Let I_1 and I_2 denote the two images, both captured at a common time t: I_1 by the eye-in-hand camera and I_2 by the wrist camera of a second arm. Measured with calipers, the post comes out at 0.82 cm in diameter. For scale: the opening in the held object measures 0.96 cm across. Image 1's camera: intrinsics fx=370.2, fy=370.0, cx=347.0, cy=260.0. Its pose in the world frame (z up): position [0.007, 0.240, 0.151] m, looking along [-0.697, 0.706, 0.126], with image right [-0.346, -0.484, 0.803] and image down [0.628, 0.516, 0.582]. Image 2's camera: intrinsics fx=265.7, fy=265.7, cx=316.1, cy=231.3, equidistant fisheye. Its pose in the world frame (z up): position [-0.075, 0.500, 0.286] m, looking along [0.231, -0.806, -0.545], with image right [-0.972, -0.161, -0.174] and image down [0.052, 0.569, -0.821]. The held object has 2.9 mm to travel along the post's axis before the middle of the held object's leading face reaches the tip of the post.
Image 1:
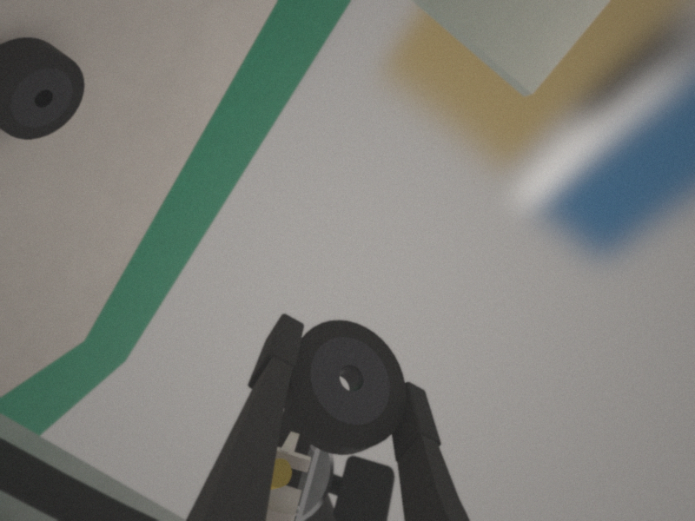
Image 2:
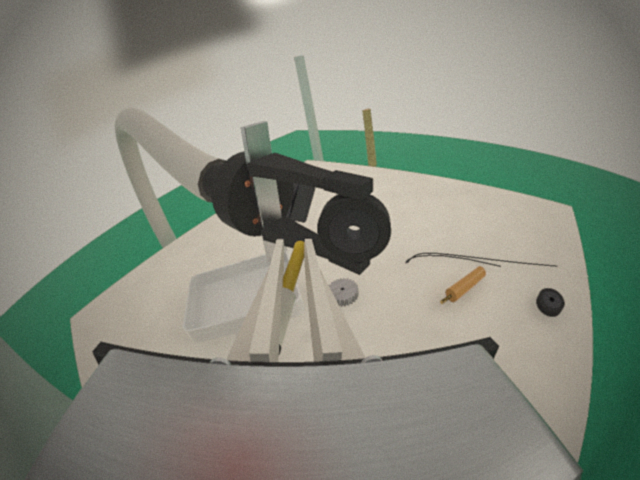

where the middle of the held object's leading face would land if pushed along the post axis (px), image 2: x=353, y=235
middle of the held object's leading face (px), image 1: x=338, y=388
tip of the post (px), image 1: x=279, y=472
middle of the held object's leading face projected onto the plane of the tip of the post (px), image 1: x=334, y=390
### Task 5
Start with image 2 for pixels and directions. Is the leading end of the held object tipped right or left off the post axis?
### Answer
left
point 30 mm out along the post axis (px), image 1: x=319, y=459
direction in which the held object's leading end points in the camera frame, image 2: [-0.19, 0.52, -0.83]
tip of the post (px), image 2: x=301, y=246
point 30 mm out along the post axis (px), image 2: x=309, y=221
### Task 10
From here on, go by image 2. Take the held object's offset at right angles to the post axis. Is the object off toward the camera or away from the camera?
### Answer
toward the camera
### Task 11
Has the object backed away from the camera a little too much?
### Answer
No
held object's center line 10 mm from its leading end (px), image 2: x=354, y=224
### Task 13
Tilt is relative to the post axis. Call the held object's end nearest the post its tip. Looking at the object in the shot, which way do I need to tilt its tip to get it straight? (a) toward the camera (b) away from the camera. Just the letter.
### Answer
b
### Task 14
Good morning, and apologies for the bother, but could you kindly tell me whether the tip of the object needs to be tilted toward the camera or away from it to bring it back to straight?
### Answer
Away
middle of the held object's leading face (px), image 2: x=353, y=232
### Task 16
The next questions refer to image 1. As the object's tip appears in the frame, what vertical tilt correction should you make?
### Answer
Tip tilted up
